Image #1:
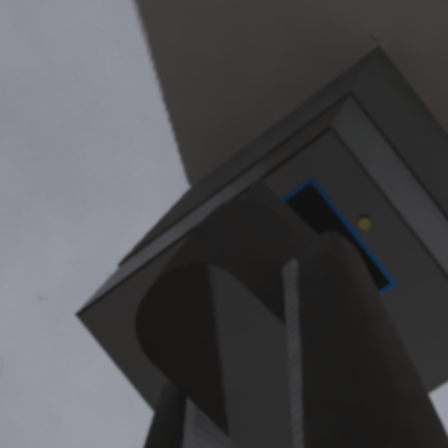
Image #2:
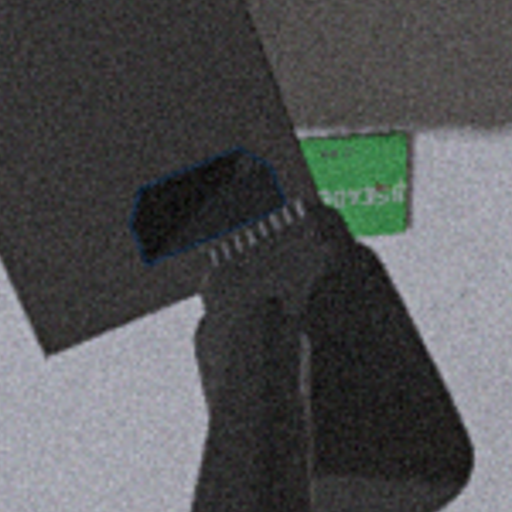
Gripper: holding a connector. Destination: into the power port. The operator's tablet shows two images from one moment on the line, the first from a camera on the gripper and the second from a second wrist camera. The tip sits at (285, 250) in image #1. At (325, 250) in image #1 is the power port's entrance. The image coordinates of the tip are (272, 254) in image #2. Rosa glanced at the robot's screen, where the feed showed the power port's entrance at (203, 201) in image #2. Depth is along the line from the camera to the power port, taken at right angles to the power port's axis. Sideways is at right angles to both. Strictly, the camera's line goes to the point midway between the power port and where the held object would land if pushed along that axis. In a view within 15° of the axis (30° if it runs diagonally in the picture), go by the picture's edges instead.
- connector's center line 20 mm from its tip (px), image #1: (263, 296)
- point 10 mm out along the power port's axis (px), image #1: (316, 271)
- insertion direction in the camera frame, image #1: [0.21, -0.23, 0.95]
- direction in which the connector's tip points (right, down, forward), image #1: [0.18, -0.20, 0.96]
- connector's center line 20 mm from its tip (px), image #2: (307, 352)
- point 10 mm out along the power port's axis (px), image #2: (212, 237)
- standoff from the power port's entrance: 17.7 mm
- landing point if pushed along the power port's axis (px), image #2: (249, 189)
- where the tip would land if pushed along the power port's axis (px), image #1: (304, 215)
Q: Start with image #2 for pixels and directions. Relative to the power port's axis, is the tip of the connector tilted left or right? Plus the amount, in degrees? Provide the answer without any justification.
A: 0°
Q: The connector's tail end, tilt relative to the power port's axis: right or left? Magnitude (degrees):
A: 0°
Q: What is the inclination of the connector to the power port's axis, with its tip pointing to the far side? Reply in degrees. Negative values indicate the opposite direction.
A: -2
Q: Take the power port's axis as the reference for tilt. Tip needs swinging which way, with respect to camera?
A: Away from the camera.
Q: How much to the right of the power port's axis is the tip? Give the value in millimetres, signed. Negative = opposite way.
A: 6.9
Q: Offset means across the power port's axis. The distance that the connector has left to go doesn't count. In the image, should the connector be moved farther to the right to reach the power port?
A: No
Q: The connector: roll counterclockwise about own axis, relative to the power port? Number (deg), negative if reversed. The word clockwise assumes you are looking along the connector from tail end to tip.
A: 8
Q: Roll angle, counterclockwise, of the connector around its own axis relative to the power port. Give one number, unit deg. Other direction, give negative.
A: 8
